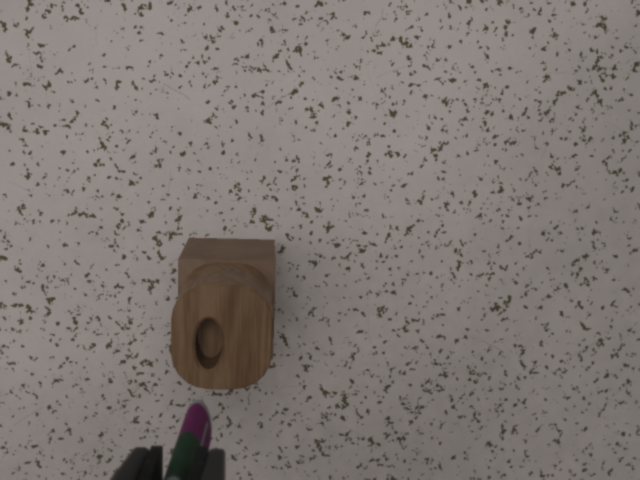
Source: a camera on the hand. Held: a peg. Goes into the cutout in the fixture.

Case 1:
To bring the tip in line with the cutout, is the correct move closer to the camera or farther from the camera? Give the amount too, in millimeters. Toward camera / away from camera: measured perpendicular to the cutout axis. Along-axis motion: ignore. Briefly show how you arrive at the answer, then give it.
Tip at (197, 430), cutout at (208, 344)
Gap along the axis ≈ 61.8 mm
Pushed straight in, it lands at (216, 334)
Its miss has a component of 11.3 px closer to the camera
Scale that way ≈ 3.18 px/mm
Offset = 11.3 / 3.18 = 3.6 mm
Answer: 3.6 mm farther
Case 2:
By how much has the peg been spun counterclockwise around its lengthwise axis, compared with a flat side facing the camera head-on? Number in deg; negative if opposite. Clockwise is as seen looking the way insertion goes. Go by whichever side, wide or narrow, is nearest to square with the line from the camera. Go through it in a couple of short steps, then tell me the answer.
Across its tip, its midline runs from (183, 429) to (211, 430)
Square to the camera, that would run from (184, 426) to (211, 433)
So it's rolled about 15° counterclockwise
Answer: +15
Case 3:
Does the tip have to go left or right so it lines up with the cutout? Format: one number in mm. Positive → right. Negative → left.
-1.7
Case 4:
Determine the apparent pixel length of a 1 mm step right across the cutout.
3.4
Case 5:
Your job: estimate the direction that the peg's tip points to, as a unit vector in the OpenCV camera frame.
[-0.03, -0.20, 0.98]
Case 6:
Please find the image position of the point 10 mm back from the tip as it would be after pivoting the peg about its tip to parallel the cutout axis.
(193, 453)
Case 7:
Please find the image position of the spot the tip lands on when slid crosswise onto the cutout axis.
(187, 443)
